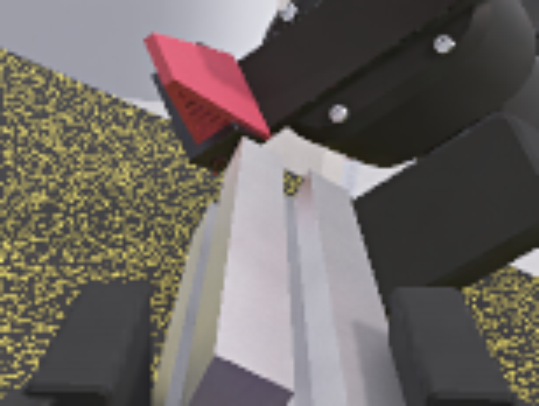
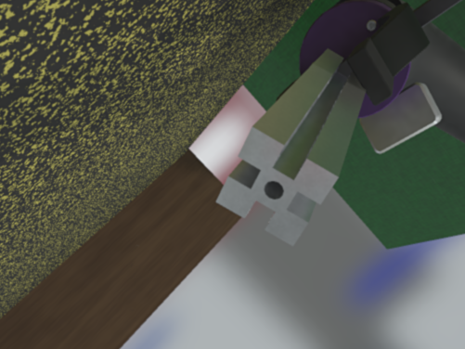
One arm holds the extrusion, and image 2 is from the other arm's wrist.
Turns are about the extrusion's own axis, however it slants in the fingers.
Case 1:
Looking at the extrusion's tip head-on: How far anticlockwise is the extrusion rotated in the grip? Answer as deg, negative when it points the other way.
26

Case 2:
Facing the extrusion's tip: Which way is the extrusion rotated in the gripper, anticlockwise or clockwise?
Anticlockwise

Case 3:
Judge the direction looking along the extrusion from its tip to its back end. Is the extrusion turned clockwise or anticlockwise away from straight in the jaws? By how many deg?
26° anticlockwise

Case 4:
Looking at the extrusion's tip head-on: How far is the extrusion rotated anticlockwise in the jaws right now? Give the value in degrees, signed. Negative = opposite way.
26

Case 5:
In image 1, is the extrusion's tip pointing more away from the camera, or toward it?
Away
